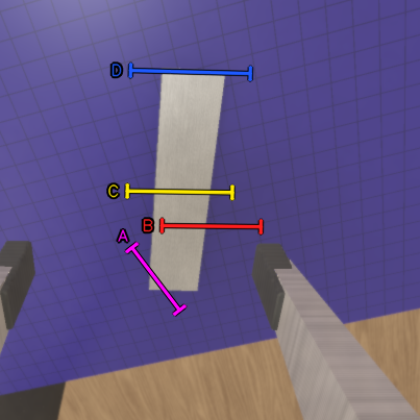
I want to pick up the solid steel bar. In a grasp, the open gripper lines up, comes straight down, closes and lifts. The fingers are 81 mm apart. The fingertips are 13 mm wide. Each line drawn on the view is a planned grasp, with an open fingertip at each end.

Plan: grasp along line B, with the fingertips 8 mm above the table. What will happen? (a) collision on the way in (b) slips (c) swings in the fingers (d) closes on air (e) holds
a
